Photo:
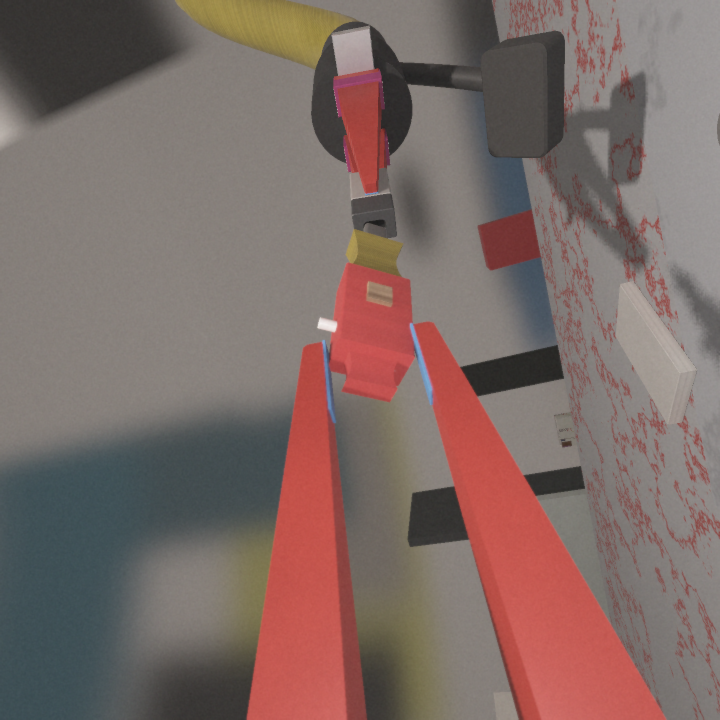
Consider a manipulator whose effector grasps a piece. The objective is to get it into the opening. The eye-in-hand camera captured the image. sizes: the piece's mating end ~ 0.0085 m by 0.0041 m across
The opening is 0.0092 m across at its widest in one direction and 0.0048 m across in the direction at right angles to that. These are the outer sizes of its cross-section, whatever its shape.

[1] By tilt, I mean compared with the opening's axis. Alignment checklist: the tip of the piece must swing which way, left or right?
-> left
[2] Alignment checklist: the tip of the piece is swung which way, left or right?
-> right
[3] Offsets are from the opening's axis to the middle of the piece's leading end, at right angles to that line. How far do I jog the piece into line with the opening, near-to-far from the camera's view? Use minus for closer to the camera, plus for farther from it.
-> +16.0 mm
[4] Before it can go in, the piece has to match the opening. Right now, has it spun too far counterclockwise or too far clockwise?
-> clockwise
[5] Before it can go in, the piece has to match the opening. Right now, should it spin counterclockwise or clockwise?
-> counterclockwise
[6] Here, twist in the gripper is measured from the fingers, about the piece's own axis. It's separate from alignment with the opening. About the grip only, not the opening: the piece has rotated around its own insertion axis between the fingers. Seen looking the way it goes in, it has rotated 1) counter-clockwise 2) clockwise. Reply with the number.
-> 2
